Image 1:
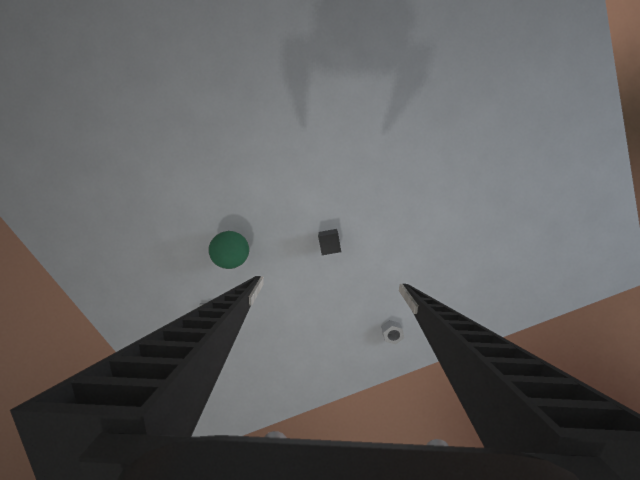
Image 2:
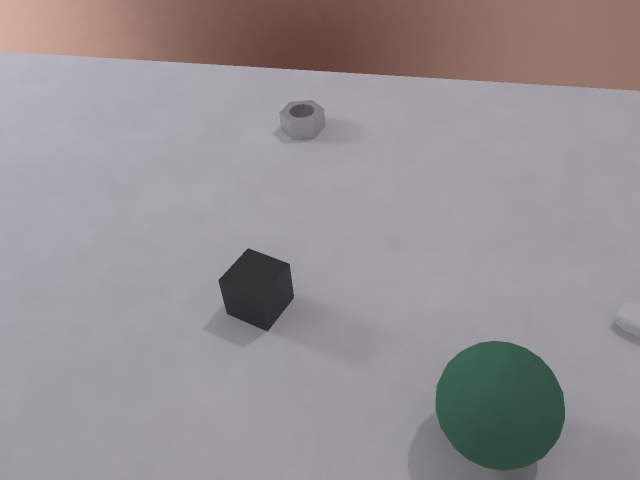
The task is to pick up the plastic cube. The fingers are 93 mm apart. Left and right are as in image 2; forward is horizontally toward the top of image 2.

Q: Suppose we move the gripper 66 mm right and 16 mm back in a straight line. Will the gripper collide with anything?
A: No.
